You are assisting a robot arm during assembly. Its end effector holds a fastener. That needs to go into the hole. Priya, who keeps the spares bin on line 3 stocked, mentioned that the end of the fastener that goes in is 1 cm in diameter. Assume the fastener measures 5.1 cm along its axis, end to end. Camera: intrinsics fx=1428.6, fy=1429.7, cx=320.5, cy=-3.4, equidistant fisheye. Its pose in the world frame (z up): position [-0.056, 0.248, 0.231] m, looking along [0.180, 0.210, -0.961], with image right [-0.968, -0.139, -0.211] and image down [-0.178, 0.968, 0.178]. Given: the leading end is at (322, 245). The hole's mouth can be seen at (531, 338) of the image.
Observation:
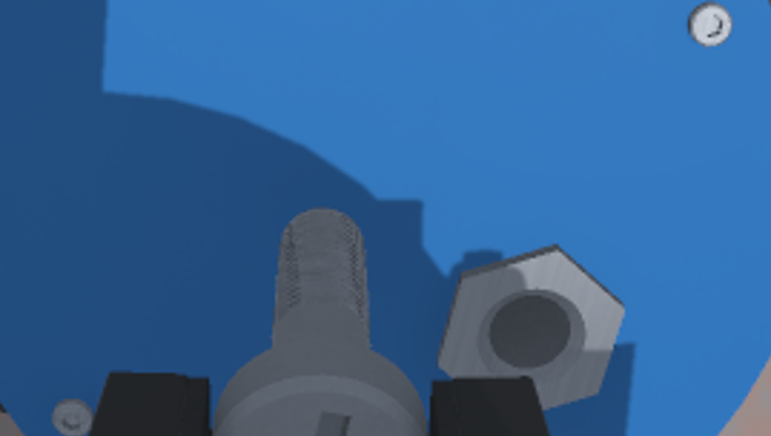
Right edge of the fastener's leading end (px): (362, 238)
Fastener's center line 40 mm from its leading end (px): (320, 416)
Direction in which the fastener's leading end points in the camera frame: [0.01, -0.23, 0.97]
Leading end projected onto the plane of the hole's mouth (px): (322, 220)

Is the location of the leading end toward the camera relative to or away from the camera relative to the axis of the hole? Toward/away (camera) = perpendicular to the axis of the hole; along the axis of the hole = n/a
Toward

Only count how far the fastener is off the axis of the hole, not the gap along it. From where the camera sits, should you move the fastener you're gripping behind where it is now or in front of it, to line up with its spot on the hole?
Behind

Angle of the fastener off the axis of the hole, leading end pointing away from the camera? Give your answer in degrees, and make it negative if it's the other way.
0.0

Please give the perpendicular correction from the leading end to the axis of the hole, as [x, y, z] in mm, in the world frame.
[-27.8, 12.5, -6.2]

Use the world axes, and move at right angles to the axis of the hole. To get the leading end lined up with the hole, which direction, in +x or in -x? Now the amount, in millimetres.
-x, 27.8 mm

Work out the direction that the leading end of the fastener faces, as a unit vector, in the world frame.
[0.21, -0.02, -0.98]
